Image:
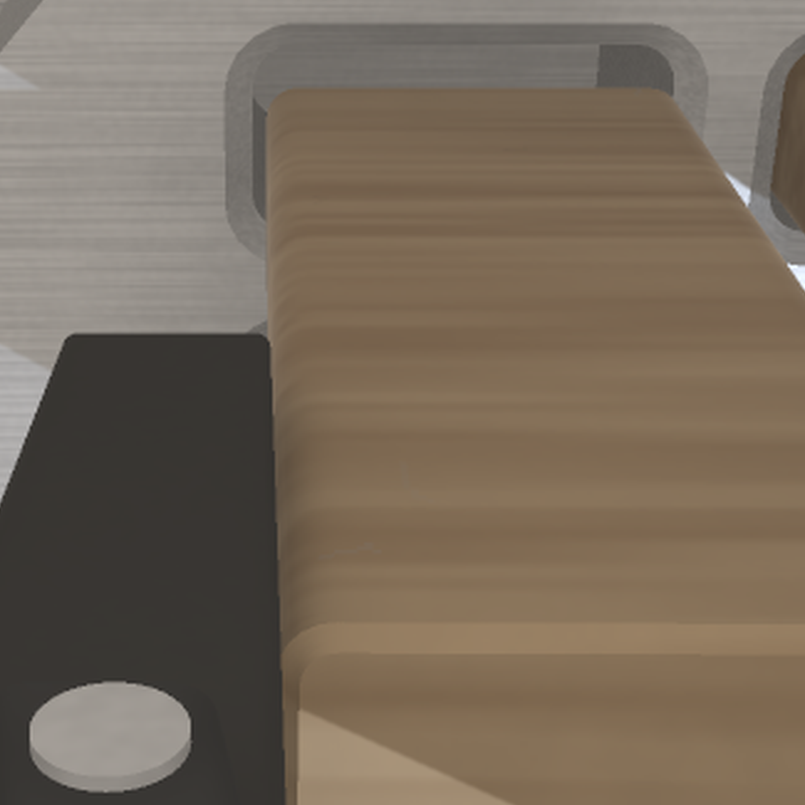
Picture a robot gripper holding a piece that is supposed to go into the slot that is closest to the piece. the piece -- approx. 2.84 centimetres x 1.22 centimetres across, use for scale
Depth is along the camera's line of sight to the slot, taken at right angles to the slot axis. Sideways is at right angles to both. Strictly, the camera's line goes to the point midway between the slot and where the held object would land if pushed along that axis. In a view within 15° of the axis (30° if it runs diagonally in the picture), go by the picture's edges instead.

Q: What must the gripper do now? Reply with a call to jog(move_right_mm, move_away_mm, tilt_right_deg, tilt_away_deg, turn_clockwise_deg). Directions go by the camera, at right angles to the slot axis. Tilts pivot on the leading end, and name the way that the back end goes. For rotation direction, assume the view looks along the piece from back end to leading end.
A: jog(0.2, -0.5, 0, 0, 0)
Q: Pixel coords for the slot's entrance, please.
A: x=463, y=148
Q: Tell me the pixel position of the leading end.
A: x=468, y=170
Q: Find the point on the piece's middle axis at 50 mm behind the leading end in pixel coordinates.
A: x=572, y=503
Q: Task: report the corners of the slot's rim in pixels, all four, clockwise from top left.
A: x=253, y=51, x=684, y=51, x=663, y=241, x=252, y=241
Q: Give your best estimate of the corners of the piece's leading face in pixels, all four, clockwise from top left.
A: x=278, y=95, x=666, y=96, x=651, y=242, x=276, y=241
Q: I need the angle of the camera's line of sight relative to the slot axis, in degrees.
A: 19°
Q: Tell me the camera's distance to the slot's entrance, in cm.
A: 14.0 cm
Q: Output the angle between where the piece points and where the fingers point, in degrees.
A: 1°
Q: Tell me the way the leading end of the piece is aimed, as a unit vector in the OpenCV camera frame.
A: [0.01, -0.47, 0.88]
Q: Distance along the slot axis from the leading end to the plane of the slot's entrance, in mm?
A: 3 mm
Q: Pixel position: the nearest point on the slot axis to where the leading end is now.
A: x=468, y=162
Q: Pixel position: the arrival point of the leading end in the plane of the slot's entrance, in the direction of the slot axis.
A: x=463, y=156
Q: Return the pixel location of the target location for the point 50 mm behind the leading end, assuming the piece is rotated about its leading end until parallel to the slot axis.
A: x=580, y=503
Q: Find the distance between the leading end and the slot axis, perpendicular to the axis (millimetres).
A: 1 mm
